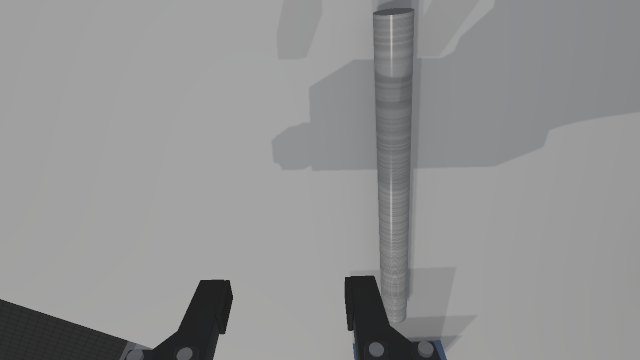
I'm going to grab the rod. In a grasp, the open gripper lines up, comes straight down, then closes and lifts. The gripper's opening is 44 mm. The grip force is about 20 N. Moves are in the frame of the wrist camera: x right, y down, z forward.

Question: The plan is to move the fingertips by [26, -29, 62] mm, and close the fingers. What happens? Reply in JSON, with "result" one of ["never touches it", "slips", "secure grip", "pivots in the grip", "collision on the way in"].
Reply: {"result": "collision on the way in"}

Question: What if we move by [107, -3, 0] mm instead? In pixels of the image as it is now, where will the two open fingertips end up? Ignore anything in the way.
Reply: [506, 281] and [618, 278]
